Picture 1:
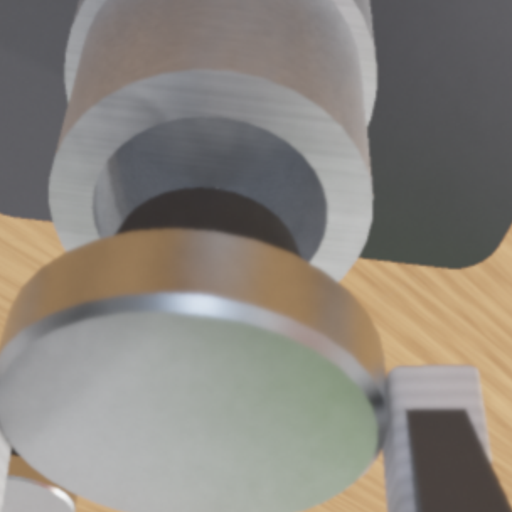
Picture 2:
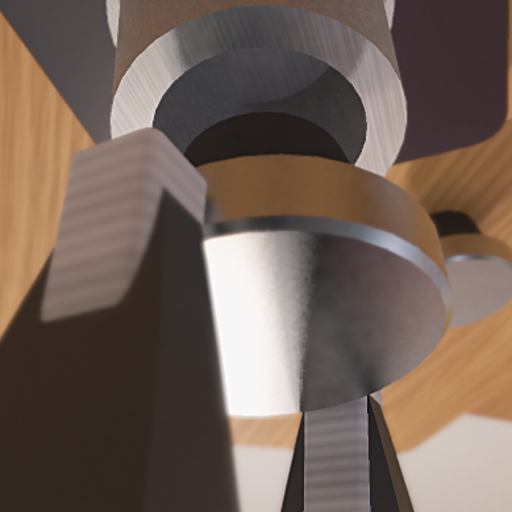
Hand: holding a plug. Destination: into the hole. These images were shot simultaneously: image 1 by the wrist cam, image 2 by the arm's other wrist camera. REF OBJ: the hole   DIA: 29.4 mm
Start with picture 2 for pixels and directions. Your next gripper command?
It's lined up and straight, so guide it straight in.
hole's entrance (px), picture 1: (209, 221)
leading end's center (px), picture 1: (206, 263)
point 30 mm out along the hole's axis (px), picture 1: (193, 420)
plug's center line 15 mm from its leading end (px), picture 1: (194, 361)
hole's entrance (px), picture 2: (260, 140)
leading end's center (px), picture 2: (263, 179)
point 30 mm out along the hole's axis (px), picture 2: (273, 326)
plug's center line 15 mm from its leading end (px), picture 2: (269, 270)
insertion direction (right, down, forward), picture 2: [-0.06, -0.87, 0.49]
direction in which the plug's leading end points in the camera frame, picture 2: [-0.06, -0.86, 0.51]
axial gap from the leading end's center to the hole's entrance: 7.3 mm
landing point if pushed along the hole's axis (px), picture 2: (260, 140)
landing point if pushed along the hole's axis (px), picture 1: (209, 221)
